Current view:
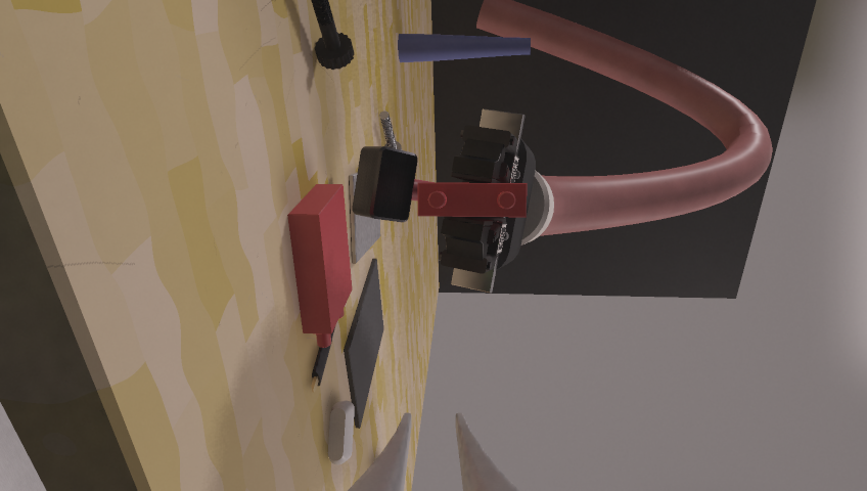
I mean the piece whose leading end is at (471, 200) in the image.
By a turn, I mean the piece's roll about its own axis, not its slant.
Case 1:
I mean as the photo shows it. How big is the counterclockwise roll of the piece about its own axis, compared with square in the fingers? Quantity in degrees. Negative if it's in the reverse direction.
10
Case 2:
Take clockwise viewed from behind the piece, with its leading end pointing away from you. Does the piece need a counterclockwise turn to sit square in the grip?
Yes
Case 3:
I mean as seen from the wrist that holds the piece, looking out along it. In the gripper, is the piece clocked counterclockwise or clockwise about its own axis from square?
Clockwise
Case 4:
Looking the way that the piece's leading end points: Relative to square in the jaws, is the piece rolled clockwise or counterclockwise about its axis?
Clockwise
